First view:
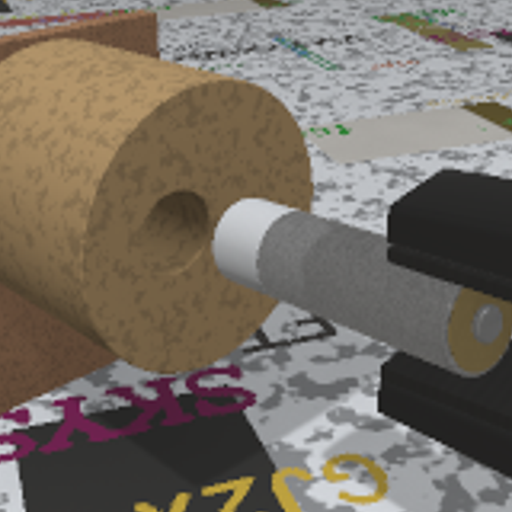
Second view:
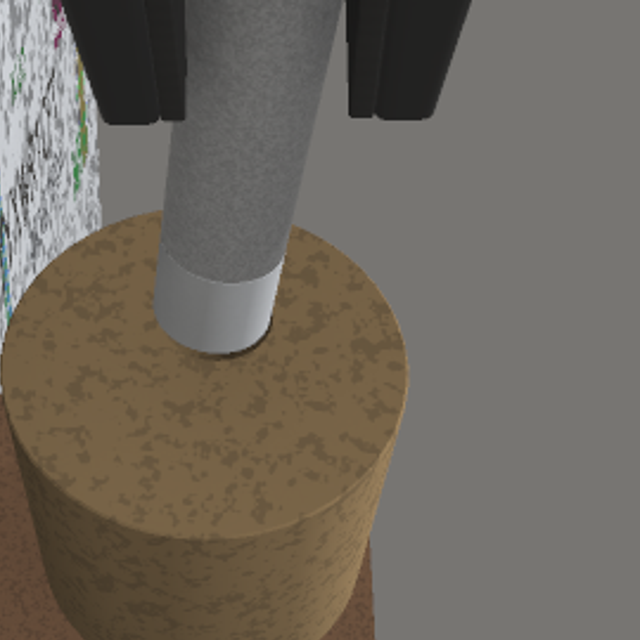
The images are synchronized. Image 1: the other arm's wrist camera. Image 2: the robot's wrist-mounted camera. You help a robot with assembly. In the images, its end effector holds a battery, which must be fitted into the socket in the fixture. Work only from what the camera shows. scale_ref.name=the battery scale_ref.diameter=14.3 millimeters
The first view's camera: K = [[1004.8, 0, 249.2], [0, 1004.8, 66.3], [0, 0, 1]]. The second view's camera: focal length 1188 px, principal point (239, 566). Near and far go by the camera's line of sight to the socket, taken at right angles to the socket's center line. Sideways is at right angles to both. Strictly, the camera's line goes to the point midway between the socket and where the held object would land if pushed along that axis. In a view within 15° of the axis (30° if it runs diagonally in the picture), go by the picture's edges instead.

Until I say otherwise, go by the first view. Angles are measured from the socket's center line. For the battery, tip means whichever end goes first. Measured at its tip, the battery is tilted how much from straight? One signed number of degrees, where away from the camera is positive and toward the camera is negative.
+7°
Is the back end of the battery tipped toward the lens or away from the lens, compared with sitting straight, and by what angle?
Toward the lens, 7°
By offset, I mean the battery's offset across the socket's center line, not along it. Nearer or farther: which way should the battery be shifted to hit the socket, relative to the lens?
Nearer
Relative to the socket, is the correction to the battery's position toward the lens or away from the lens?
Toward the lens
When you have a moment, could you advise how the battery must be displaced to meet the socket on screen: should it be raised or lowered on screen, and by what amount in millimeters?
Lowered, 3.5 mm
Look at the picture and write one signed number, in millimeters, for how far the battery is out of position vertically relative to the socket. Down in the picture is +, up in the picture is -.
-3.5 mm
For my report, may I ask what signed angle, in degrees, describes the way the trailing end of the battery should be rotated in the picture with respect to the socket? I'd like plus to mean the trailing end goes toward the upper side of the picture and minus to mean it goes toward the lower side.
-2°
